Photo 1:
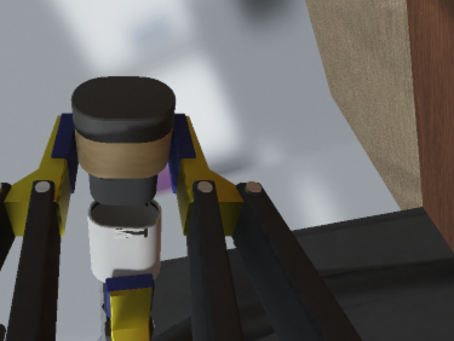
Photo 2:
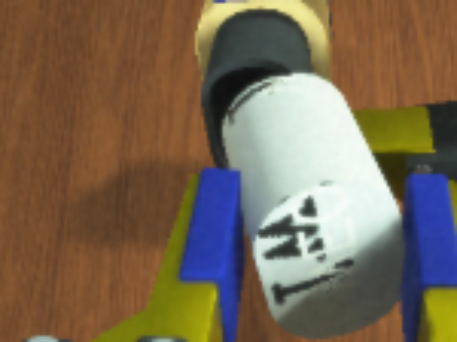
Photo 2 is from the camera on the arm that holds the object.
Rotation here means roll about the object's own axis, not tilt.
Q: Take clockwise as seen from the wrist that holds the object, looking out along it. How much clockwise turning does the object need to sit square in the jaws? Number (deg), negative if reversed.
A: 10

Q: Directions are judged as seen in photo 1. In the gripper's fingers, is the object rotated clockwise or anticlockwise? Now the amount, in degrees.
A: Clockwise, 10 degrees

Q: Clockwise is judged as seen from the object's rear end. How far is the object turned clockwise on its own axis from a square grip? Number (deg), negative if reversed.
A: -10
